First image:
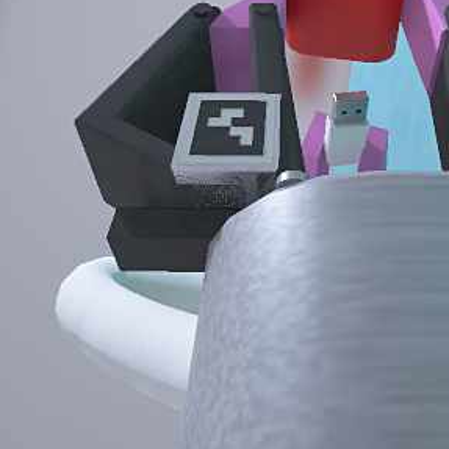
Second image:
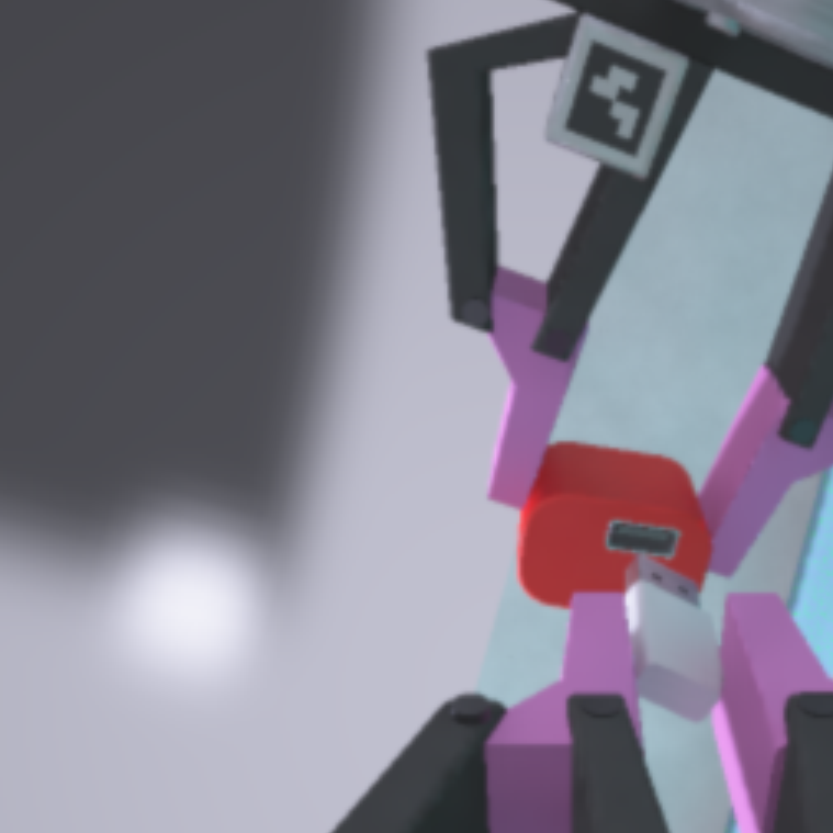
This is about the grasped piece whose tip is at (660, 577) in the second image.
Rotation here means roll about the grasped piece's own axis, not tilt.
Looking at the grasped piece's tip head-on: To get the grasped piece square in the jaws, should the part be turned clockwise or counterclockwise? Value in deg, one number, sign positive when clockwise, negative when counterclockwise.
+29
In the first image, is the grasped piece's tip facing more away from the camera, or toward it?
toward
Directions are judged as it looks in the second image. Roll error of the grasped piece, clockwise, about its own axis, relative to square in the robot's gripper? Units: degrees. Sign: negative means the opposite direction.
+29
